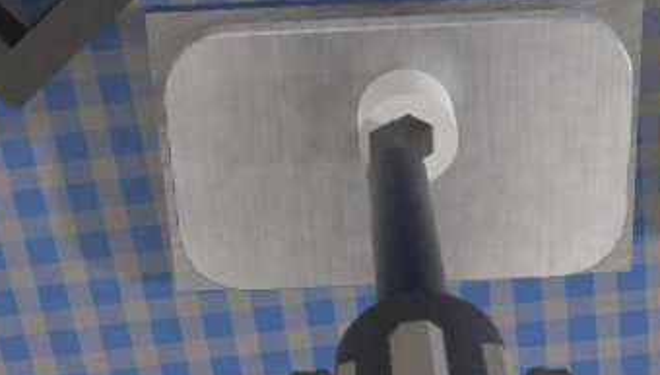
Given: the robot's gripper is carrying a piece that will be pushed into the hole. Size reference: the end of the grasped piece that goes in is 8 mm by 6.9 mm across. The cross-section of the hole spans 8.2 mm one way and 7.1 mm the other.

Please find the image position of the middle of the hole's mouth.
(408, 140)
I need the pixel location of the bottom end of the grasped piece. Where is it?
(393, 144)
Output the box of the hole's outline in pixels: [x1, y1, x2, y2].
[383, 114, 434, 165]
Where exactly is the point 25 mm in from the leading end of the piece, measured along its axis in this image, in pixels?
(403, 225)
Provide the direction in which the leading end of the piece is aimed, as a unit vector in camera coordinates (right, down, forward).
[-0.03, -0.42, 0.91]
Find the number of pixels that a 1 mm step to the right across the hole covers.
7.1
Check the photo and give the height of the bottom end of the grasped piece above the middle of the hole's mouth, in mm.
1 mm
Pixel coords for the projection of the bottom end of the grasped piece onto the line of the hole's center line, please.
(409, 143)
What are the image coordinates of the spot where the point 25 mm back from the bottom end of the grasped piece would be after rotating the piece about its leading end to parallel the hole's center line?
(400, 221)
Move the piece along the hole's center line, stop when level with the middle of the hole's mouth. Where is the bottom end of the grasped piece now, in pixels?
(393, 141)
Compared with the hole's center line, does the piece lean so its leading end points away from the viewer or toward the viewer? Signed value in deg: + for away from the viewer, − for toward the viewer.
-1
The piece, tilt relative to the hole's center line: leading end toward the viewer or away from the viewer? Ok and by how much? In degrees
Toward, 1 degree
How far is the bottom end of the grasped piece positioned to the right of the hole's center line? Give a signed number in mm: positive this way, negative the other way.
-2
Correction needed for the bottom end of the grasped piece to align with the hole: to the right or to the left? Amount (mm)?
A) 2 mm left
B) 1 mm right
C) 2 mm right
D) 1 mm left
C
